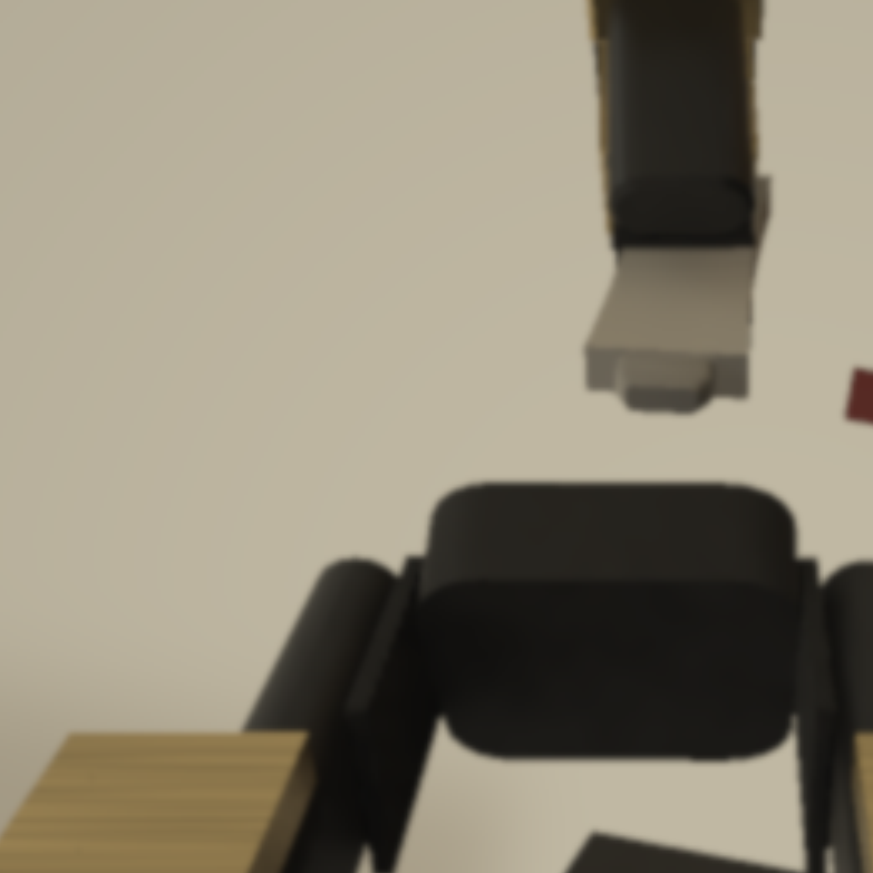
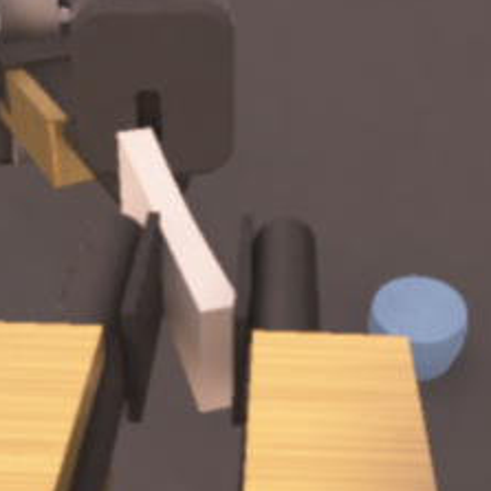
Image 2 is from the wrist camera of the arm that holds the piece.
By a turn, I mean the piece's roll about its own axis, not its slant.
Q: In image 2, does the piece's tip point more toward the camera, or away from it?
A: away
